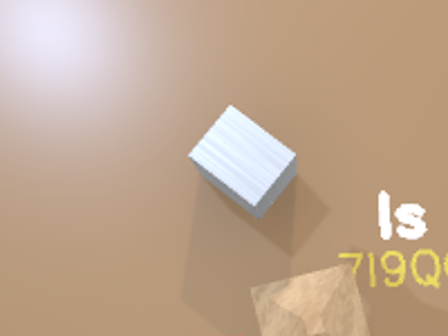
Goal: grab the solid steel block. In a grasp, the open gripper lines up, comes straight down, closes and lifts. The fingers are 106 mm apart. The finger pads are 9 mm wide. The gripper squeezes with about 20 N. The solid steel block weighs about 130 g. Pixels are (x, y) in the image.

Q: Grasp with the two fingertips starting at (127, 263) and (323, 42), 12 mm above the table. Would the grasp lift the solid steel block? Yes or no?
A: Yes
